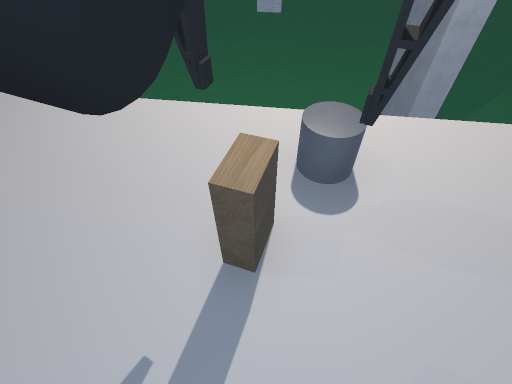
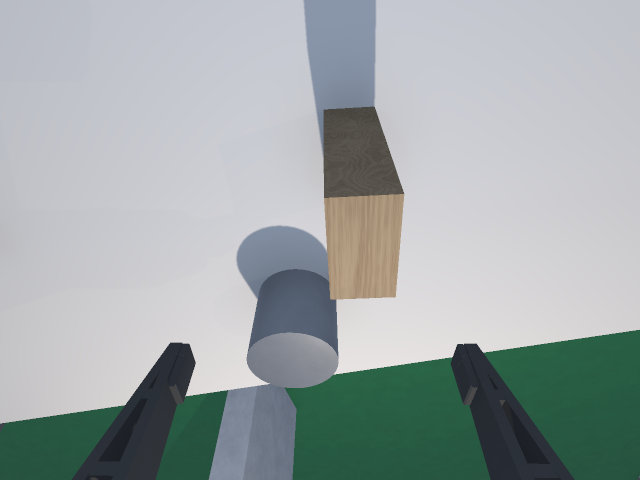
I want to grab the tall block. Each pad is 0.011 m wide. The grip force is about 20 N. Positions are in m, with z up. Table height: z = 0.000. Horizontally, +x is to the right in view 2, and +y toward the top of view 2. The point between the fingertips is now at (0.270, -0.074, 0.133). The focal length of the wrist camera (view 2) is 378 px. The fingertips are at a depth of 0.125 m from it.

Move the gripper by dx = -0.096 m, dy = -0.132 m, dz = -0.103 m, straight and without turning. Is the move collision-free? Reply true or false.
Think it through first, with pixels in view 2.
Path of the gripper's tip: (322, 353) to (195, 345)
Height above the table: 0.133 m to 0.030 m
After 0.139 m, a finger hits the steel cylinder at (283, 341).
Answer: false

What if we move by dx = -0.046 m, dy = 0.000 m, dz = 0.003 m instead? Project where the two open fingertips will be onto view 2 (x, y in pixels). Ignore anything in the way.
(49, 361) and (313, 362)
